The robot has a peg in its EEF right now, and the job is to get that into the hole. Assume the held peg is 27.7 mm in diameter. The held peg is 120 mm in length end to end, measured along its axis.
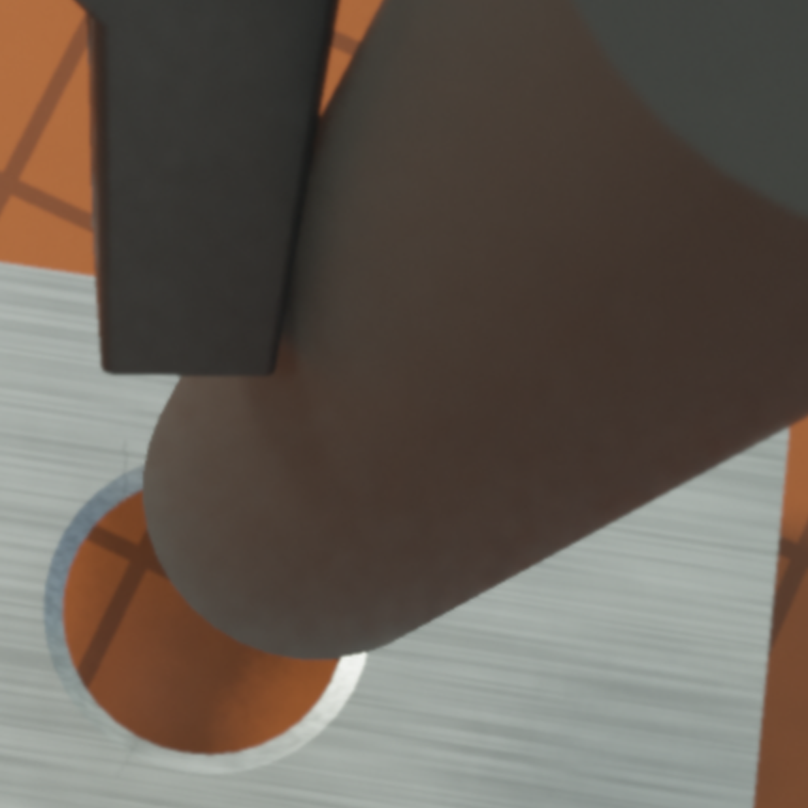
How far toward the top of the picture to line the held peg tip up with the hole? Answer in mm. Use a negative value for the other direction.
-2.2
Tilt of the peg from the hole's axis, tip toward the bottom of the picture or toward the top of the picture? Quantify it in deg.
up, 3 degrees
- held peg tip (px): [313, 490]
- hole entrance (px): [206, 611]
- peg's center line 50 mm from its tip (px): [456, 346]
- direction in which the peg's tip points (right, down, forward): [0.02, 0.13, 0.99]
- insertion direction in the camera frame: [0.02, 0.19, 0.98]
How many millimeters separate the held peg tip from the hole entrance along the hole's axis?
Hard to tell from nearly end-on: roughly 24 to 49 mm. A side view would settle it.
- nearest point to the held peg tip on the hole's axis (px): [274, 517]
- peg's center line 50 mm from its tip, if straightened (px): [455, 301]
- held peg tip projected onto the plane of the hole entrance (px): [238, 589]
